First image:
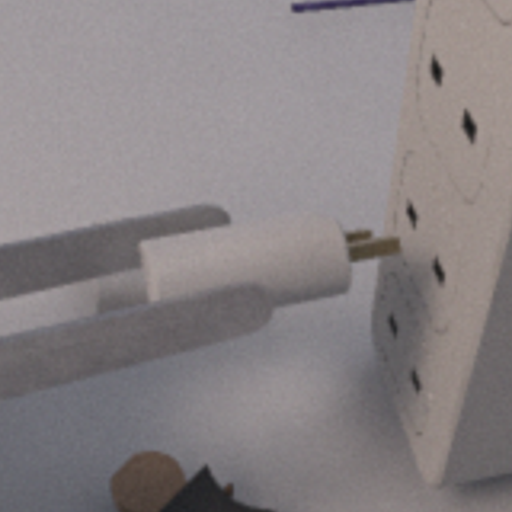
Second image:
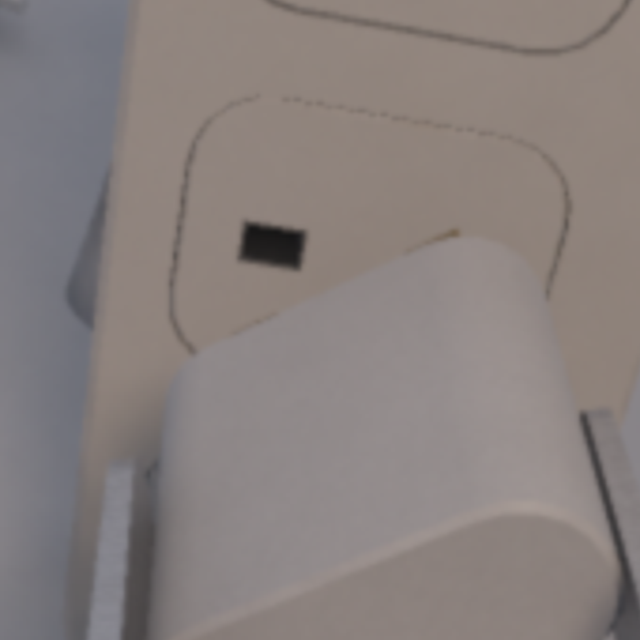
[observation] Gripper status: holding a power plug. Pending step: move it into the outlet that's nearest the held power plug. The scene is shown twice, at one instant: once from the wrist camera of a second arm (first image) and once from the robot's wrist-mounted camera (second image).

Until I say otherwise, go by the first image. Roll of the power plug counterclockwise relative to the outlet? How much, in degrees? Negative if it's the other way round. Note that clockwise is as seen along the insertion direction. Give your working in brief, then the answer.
Across its tip, its midline runs from [382, 232] to [384, 247]
Matched to the outlet, that would run from [383, 233] to [382, 245]
So it's rolled about 37° counterclockwise
Final answer: 37

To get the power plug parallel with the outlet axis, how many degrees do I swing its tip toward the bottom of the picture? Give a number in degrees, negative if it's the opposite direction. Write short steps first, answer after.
Tip at [383, 239]
50 mm back along its center line: [192, 276]
If it were straight, that would be at [190, 265]
The difference has a component of 10.9 px toward the bottom of the picture
At about 4.05 px/mm, that's 10.9 / 4.05 = 2.7 mm
Its rear end leans asin(2.7 / 50) = 3° that way, so its tip points toward the top of the picture
Final answer: 3

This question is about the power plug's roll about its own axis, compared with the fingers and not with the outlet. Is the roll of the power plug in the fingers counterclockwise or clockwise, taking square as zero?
counterclockwise

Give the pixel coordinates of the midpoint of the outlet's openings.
[425, 242]

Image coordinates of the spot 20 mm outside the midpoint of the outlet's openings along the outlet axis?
[351, 252]

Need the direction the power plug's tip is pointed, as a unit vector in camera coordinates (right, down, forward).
[0.95, -0.19, 0.25]

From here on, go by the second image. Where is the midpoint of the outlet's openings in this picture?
[364, 261]

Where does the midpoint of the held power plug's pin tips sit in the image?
[348, 294]

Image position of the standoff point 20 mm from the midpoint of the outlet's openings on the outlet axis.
[366, 343]

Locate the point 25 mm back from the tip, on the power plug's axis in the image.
[358, 417]

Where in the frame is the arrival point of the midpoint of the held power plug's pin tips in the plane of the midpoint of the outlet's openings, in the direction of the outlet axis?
[348, 251]

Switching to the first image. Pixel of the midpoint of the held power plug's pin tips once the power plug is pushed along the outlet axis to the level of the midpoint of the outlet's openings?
[422, 234]
